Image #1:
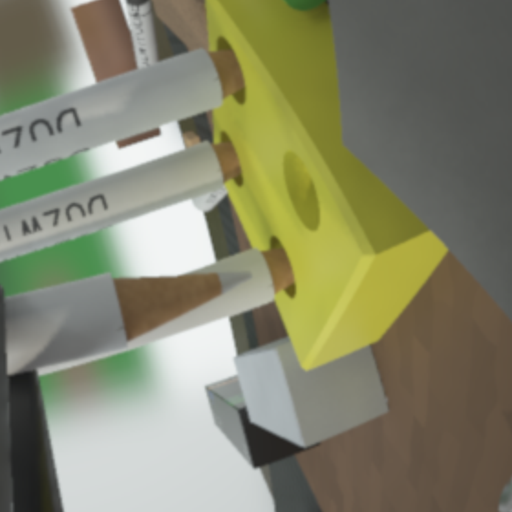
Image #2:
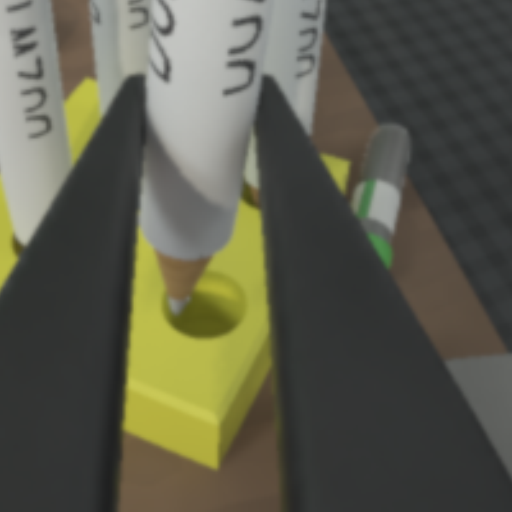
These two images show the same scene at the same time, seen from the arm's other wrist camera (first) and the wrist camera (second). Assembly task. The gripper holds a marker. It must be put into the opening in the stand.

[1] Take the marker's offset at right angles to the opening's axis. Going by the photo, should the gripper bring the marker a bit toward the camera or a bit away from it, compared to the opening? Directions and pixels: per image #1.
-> A bit away from the camera, 6.4 mm.

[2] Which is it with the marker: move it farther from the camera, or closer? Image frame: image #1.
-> Move it farther from the camera, 6.4 mm.

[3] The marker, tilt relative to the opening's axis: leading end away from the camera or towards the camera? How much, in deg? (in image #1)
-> 3° away

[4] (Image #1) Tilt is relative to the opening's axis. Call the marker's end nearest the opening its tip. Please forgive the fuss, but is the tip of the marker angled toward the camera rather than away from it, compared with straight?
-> No

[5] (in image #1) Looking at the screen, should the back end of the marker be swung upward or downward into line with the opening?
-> downward

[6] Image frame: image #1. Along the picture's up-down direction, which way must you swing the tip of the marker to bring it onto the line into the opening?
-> Upward
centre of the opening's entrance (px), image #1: [300, 191]
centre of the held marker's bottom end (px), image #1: [250, 274]
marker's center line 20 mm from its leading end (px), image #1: [149, 302]
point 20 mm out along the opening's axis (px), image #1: [212, 223]
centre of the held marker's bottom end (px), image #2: [176, 310]
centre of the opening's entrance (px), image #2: [204, 303]
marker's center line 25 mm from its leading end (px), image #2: [186, 225]
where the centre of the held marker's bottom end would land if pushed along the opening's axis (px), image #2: [178, 355]
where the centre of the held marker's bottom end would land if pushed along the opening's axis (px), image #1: [329, 243]
